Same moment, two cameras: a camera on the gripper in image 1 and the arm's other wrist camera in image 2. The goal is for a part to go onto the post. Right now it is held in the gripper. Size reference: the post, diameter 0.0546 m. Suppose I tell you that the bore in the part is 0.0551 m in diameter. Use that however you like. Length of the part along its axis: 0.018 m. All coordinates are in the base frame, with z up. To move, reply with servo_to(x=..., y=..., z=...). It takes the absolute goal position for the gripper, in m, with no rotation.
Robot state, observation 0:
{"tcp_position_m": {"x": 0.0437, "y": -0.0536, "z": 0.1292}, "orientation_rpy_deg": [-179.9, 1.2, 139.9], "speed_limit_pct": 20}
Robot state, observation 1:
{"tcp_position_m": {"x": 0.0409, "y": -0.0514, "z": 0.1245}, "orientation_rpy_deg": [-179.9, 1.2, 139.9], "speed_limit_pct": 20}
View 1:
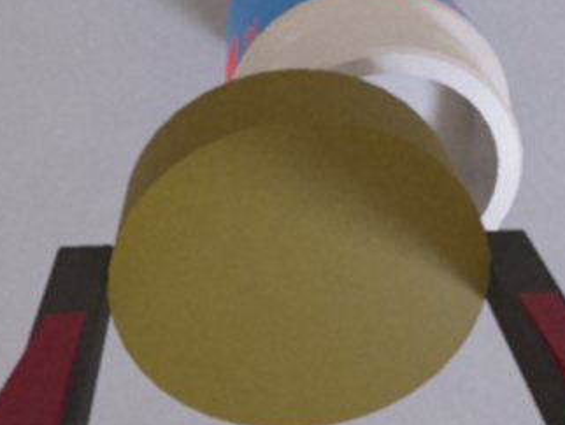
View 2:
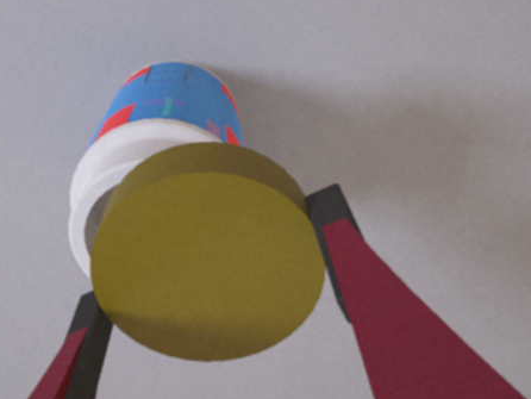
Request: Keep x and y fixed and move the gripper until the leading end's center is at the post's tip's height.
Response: servo_to(x=0.0409, y=-0.0514, z=0.1123)
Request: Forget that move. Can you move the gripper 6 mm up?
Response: servo_to(x=0.0409, y=-0.0514, z=0.1305)
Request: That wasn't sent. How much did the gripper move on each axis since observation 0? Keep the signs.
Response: {"x": -0.0028, "y": 0.0022, "z": -0.0047}
